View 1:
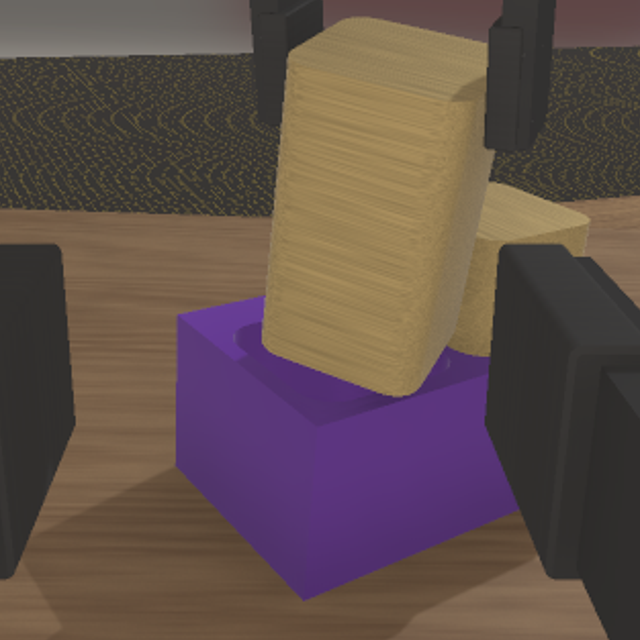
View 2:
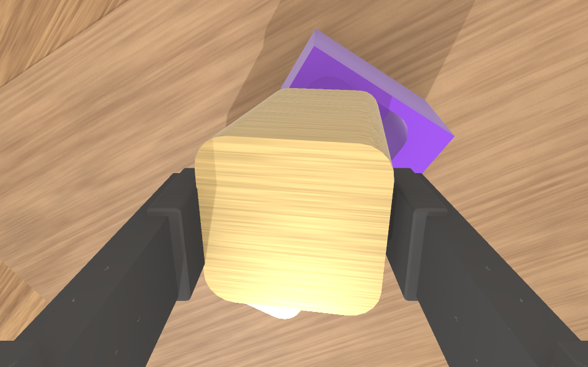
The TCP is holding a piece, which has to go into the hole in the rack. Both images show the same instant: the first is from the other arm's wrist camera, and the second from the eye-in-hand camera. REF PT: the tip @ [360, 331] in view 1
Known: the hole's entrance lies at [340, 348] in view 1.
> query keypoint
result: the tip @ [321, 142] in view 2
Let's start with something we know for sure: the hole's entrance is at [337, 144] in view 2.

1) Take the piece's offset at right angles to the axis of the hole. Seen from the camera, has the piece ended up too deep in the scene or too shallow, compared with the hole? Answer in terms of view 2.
Too shallow

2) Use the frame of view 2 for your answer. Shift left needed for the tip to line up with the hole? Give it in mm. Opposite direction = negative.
-7

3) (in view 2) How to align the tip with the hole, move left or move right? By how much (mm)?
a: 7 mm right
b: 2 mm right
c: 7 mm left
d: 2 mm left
a

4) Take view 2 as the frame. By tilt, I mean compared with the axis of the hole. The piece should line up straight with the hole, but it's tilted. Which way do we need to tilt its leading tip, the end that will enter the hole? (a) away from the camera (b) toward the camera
b

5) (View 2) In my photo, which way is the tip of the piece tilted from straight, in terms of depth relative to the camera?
Away from the camera

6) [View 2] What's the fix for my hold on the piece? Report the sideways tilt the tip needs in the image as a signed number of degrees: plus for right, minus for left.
-5°

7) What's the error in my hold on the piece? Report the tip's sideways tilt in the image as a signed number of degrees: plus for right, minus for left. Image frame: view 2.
5°

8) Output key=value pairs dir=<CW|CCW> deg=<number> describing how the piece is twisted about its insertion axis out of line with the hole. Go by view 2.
dir=CCW deg=31

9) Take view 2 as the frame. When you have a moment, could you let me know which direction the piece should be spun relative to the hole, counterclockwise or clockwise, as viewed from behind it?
Clockwise
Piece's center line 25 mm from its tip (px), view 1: [373, 253]
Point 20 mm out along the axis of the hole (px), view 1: [345, 283]
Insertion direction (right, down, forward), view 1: [-0.05, 0.92, 0.39]
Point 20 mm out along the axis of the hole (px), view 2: [339, 164]
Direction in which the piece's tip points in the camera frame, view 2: [0.15, -0.36, 0.92]
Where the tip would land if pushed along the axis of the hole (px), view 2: [321, 134]
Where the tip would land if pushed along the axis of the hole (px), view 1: [358, 360]

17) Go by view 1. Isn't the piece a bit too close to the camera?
Yes
